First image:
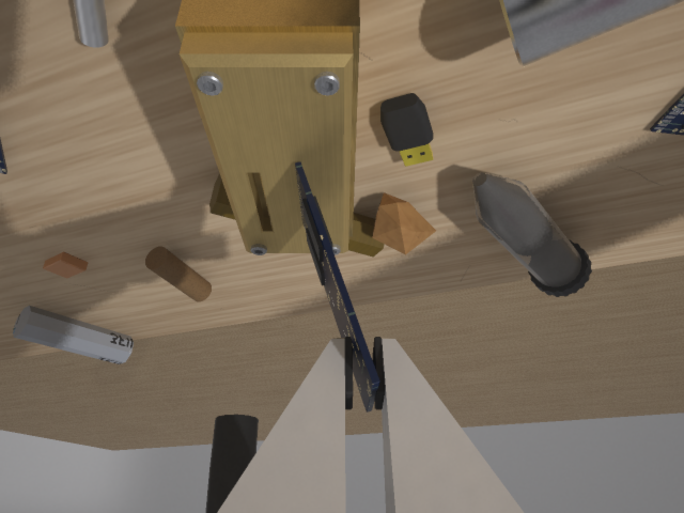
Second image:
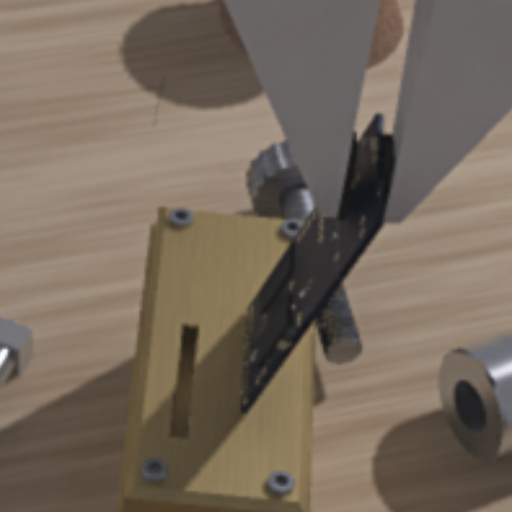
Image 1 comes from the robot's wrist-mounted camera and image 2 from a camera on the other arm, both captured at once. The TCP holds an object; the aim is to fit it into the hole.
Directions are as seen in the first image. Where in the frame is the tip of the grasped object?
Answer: (301, 194)
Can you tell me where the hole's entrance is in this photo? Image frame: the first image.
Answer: (261, 205)
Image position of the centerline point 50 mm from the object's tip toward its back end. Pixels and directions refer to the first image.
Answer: (357, 356)
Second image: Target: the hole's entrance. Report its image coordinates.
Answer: (185, 379)
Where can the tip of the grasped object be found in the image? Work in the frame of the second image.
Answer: (246, 360)
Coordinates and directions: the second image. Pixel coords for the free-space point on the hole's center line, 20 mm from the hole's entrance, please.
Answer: (191, 314)
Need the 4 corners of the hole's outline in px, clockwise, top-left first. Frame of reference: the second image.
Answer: (182, 324), (197, 326), (187, 437), (171, 435)
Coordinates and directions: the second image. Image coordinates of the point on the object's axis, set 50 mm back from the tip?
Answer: (354, 204)
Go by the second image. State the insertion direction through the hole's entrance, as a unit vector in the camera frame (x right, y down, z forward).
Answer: [-0.07, 0.58, 0.81]
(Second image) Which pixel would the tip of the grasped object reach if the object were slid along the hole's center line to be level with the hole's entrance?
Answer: (246, 362)
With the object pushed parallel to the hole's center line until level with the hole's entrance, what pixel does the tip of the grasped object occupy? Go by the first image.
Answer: (301, 192)
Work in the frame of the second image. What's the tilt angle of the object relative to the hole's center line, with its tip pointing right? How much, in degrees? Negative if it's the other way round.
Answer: -17.9
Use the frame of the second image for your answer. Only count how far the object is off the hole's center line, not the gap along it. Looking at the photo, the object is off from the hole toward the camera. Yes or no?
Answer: No
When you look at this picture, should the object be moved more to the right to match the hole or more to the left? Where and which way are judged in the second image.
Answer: left
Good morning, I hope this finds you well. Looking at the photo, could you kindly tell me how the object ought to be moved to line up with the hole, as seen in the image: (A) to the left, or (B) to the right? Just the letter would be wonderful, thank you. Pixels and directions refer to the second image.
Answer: A
